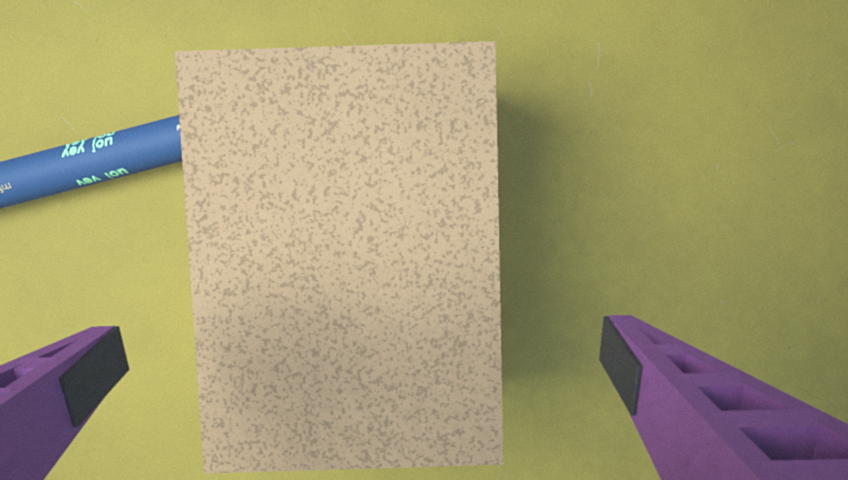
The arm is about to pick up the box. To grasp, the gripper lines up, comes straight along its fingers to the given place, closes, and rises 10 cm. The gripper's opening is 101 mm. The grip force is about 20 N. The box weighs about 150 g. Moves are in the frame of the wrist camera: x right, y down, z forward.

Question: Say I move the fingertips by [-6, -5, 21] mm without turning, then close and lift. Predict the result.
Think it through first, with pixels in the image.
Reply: Open fingertips: [148, 313] and [550, 304]
Their height above the table: 73 mm
Way in: clear.
Between the pads: nothing. They close 8 mm short of it.
Answer: The fingers miss it, and close on air.
